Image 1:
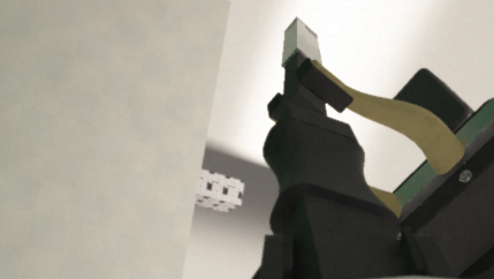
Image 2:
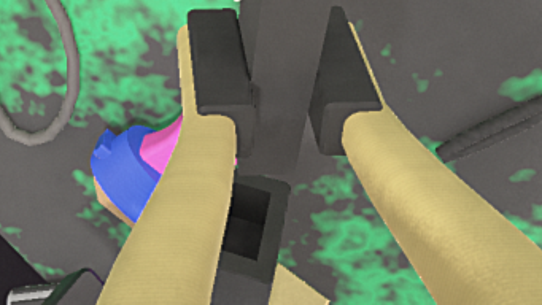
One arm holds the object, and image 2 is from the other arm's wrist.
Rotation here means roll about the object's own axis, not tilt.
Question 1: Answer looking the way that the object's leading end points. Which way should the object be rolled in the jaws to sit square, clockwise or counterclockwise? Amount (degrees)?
Counterclockwise, 21°
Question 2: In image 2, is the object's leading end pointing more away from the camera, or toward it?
Toward
